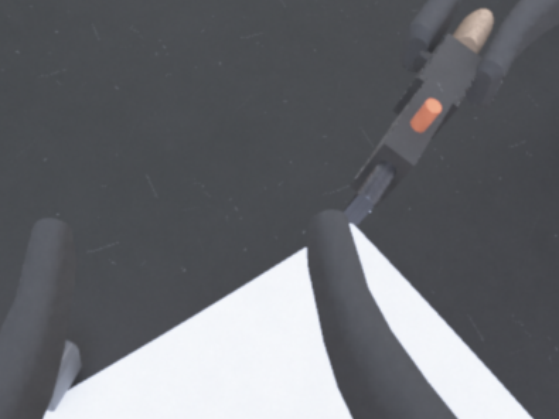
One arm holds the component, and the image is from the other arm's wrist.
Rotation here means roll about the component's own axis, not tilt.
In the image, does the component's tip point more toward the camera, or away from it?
toward
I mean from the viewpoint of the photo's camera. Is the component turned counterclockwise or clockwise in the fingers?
clockwise
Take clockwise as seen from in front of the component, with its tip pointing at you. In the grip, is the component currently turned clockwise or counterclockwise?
clockwise
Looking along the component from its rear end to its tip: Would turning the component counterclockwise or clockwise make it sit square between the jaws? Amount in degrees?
clockwise, 12°
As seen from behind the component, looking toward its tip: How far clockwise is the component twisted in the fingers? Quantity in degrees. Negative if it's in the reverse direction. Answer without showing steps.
-12
